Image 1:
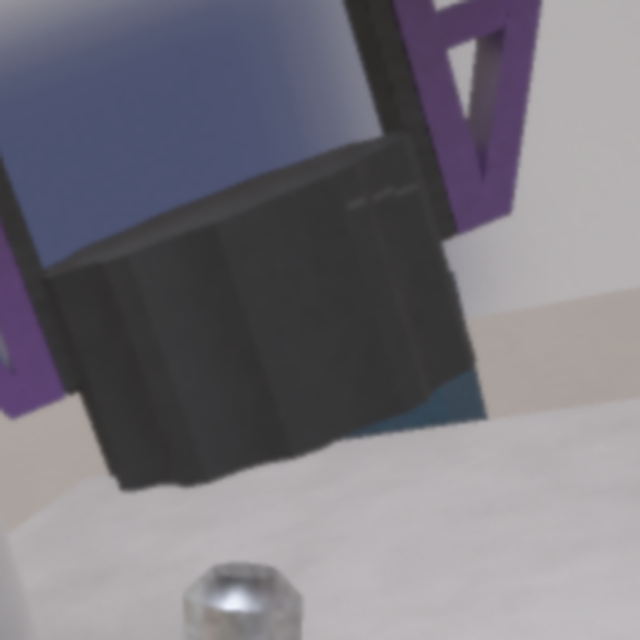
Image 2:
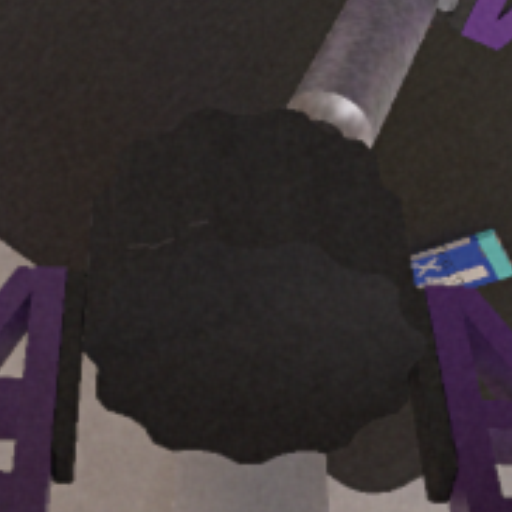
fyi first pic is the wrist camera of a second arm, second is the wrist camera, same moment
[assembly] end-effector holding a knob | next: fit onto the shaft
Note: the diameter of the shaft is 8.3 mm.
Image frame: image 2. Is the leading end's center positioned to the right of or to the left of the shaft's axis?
Left

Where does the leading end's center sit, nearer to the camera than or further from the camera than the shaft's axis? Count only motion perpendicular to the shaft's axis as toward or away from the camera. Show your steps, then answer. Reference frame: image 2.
Image 2: leading end at (244, 222), shaft at (321, 141)
Image 1: leading end at (288, 414), shaft at (244, 570)
Let g be the gap along the axis, d the offset away from image 2's camera, and s the offset to the right in image 2
s ≈ -2.5 mm
In image 2 it looks 9.2 mm out along the axis: 0.65 g + 0.76 d + 0.01 s = 9.2
In image 1 it looks 10.8 mm out along the axis: 0.97 g + 0.22 d - 0.01 s = 10.8
Solving: g = 10.4 mm, d = 3.3 mm
Final answer: Further

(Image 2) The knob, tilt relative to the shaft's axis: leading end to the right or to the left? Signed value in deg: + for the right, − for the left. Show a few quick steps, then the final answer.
Leading end at (244, 222)
10 mm back along its center line: (249, 311)
If it were straight, that would be at (202, 299)
The difference has a component of 47.0 px to the right
At about 12.75 px/mm, that's 47.0 / 12.75 = 3.7 mm
Its tail end leans asin(3.7 / 10) = 22° that way, so its leading end points to the left
Final answer: -22
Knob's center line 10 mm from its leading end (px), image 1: (241, 275)
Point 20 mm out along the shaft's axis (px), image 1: (260, 270)
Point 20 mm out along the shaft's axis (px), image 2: (244, 287)
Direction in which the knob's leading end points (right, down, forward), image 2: [0.06, -0.59, 0.80]
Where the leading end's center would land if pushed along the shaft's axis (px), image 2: (283, 152)
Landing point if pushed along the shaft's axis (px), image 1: (279, 561)

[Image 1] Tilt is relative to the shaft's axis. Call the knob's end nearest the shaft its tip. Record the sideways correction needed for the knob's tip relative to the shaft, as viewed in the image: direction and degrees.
Left, 21°

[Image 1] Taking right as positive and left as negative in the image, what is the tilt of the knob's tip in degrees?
21°

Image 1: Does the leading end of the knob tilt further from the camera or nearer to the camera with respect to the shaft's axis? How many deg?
Further, 5°

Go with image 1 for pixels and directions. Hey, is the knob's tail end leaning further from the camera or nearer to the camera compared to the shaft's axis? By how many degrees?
Nearer, 5°
